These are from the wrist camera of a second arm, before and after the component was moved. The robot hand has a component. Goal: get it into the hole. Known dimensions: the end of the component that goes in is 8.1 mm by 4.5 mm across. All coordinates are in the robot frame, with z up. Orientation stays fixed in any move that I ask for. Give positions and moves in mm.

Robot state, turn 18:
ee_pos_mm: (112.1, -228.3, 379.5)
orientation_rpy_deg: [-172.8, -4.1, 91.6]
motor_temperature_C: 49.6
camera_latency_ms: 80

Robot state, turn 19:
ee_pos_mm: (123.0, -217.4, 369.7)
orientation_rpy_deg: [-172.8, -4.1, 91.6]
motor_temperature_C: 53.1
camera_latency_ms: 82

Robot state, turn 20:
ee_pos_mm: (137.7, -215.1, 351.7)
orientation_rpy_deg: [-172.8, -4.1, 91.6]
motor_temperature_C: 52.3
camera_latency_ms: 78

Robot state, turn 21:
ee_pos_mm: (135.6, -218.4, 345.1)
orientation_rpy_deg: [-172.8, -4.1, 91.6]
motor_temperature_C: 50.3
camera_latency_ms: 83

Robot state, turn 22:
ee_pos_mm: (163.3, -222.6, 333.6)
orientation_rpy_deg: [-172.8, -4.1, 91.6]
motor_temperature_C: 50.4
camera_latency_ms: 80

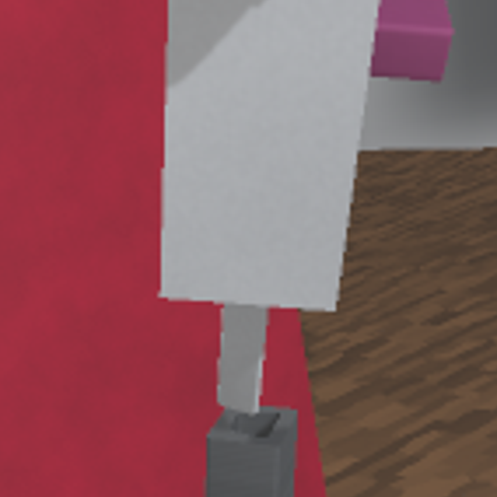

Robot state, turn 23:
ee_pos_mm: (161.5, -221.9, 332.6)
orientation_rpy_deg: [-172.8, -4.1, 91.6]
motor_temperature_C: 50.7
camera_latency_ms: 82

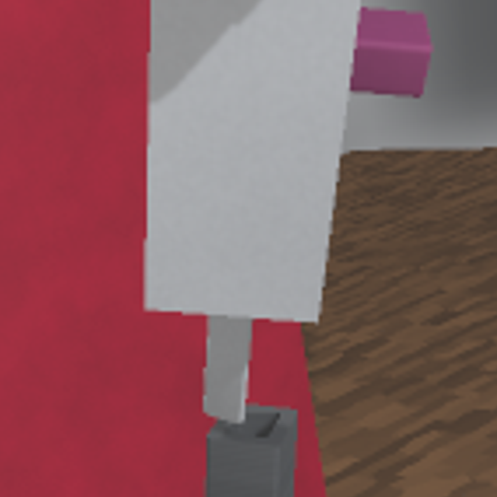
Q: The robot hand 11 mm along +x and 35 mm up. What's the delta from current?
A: (11.0, 0.0, 35.0)

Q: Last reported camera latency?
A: 82 ms
